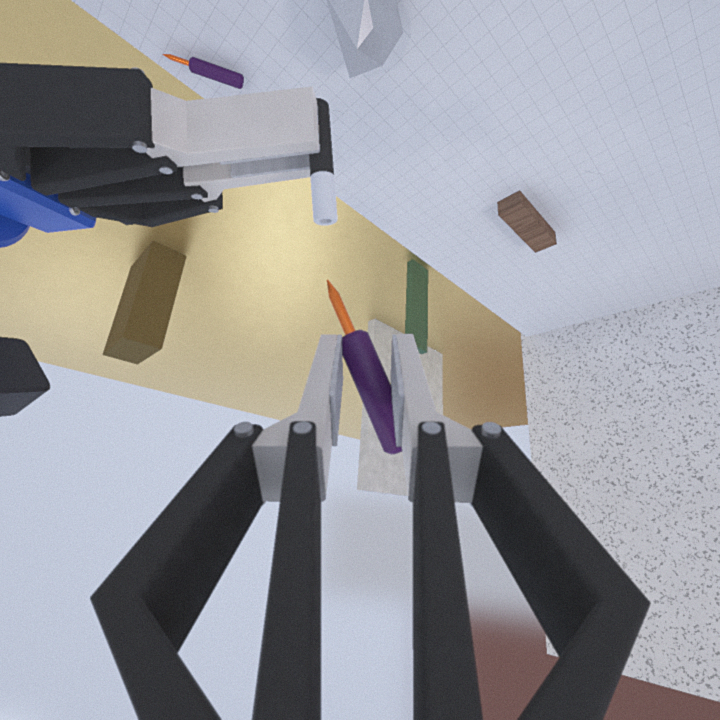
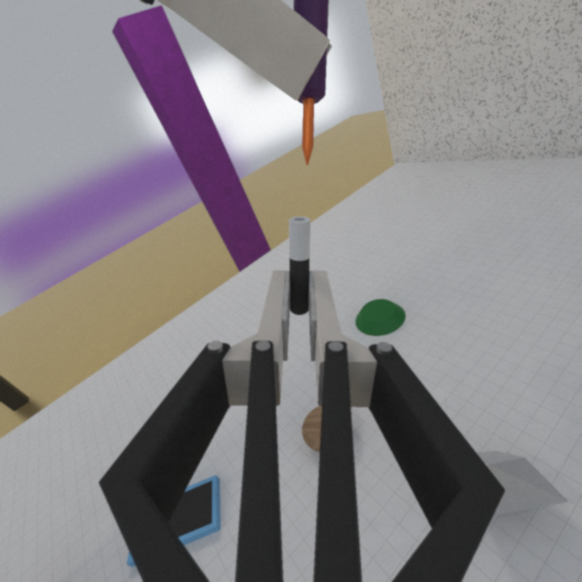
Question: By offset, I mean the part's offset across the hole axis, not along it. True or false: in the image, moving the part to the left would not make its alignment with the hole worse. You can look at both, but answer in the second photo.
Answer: True
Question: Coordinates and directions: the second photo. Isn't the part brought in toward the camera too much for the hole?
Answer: Yes
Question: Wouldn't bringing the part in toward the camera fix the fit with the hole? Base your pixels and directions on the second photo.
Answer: No
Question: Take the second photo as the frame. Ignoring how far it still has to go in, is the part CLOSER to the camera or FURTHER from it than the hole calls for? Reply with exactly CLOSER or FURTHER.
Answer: CLOSER
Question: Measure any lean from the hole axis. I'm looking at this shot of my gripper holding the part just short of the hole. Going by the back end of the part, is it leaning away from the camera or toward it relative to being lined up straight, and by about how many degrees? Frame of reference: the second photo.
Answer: Away from the camera, 19.1°
